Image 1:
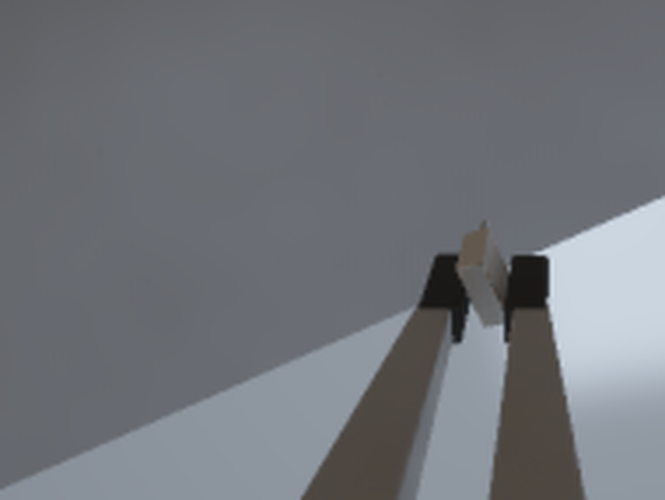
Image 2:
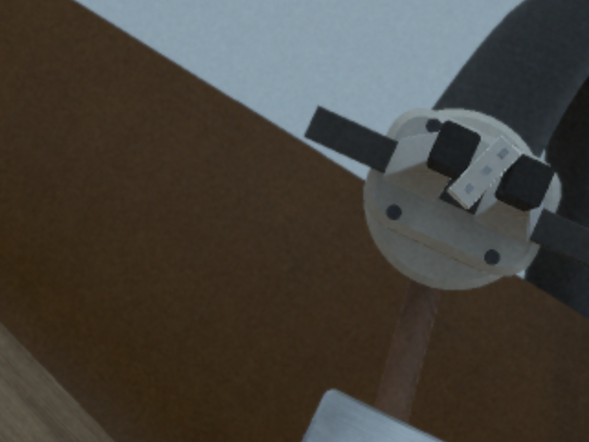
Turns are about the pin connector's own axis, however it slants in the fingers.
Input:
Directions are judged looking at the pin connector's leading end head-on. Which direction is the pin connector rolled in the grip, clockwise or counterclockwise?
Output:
Clockwise
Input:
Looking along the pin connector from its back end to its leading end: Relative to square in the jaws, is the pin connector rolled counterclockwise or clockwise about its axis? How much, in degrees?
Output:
Counterclockwise, 20 degrees
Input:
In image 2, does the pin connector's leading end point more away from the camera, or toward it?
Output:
Toward
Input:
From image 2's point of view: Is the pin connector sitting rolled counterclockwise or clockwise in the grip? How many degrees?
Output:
Clockwise, 20 degrees
